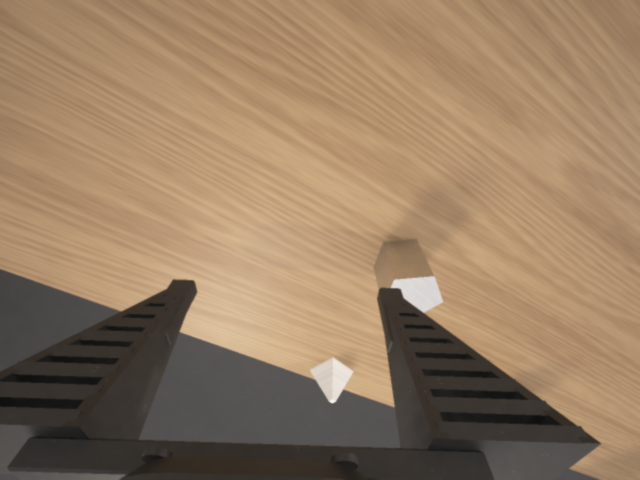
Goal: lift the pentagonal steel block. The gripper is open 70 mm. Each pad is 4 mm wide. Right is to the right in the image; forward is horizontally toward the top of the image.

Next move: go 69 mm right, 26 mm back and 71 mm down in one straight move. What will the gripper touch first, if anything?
Nothing
